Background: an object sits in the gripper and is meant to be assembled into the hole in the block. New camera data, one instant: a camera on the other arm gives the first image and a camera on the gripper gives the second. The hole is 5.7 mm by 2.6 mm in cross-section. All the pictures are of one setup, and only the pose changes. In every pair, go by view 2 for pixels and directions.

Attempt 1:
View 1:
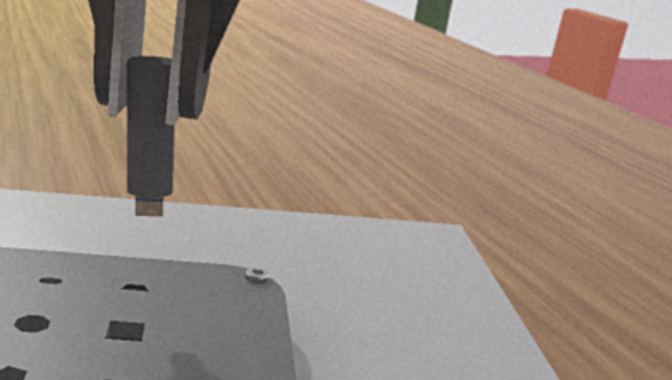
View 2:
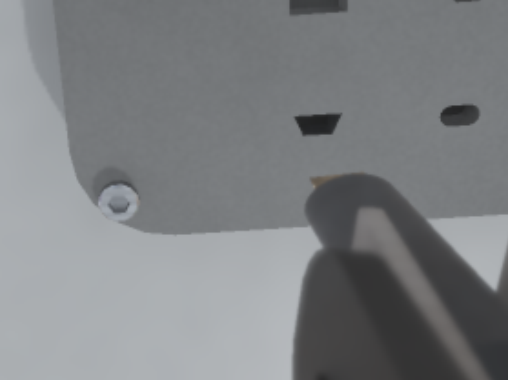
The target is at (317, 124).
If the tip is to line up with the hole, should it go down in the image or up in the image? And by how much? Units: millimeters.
up, 0.3 mm

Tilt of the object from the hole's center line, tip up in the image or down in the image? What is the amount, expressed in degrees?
down, 2.6°

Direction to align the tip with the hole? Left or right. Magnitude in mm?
right, 2.1 mm

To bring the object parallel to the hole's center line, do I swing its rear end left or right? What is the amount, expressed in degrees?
left, 1.4°

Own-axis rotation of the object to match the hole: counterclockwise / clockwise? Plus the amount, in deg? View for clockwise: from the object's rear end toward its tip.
clockwise, 1.9°
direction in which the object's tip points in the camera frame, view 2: [-0.02, -0.25, 0.97]

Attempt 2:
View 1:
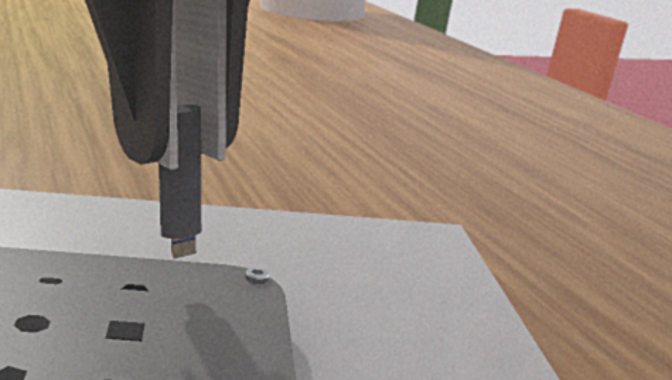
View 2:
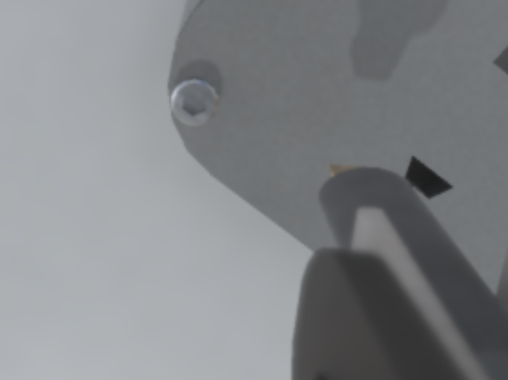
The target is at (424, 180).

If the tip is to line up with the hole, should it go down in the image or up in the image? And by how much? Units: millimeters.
down, 2.5 mm

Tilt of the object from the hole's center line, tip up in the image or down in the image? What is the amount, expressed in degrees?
up, 5.0°

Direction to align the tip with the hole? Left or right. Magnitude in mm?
right, 8.9 mm

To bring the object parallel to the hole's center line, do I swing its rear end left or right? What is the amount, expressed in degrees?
left, 2.0°

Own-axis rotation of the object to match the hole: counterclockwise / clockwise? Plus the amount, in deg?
clockwise, 33.2°
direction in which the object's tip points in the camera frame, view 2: [0.05, -0.30, 0.95]

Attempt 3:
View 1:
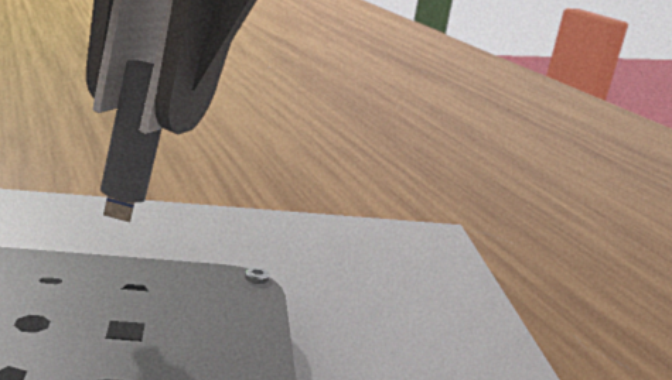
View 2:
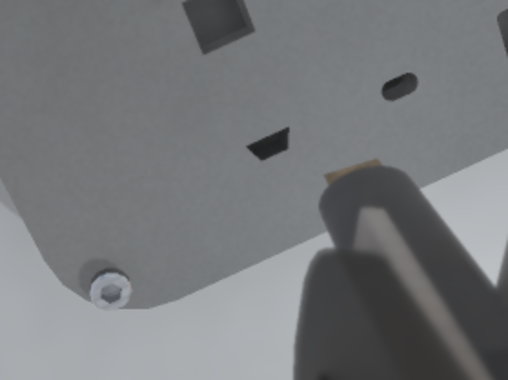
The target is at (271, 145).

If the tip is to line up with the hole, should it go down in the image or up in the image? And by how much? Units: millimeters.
down, 1.9 mm

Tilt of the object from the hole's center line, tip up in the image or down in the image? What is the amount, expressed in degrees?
up, 3.7°

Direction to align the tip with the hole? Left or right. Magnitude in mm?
left, 3.3 mm

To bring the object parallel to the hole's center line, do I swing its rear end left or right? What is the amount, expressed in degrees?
right, 9.4°

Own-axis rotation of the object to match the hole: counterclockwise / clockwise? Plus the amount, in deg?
counterclockwise, 3.3°
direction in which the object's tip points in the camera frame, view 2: [0.05, -0.30, 0.95]
